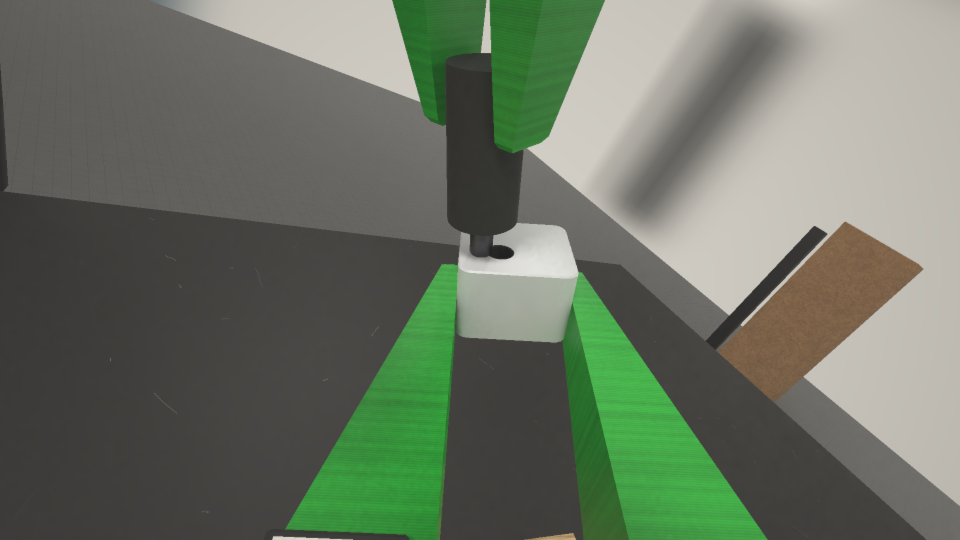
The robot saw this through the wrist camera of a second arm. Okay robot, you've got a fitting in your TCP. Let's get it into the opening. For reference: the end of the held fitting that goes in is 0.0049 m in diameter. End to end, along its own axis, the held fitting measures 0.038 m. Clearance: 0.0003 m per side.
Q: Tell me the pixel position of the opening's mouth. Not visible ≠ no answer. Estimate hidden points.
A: [500, 252]
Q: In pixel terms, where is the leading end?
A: [481, 251]
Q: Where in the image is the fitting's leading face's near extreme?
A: [480, 258]
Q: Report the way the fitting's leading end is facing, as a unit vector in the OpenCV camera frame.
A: [-0.03, 0.81, 0.58]
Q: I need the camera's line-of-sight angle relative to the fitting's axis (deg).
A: 57
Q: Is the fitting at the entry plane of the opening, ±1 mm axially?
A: Yes
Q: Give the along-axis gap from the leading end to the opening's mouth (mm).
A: 0.3
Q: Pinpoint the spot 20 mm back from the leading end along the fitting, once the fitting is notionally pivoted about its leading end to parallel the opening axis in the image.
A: [488, 160]
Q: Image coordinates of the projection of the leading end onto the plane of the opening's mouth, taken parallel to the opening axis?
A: [480, 252]
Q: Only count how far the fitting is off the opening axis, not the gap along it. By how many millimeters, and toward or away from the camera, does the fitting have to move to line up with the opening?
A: 1.1 mm away from the camera.
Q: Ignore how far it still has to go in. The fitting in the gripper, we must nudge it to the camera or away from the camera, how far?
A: Away from the camera, 1.1 mm.
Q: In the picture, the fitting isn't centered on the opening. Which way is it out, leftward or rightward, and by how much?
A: Leftward, 4.1 mm
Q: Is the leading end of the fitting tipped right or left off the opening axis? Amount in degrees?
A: 2° right
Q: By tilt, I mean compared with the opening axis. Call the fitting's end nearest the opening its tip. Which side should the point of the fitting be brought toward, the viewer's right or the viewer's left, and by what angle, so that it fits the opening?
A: The viewer's left, 2°
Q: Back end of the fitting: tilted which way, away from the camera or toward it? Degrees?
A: Toward the camera, 2°
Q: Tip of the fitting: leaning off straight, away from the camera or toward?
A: Away
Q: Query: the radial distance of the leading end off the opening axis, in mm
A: 4.2
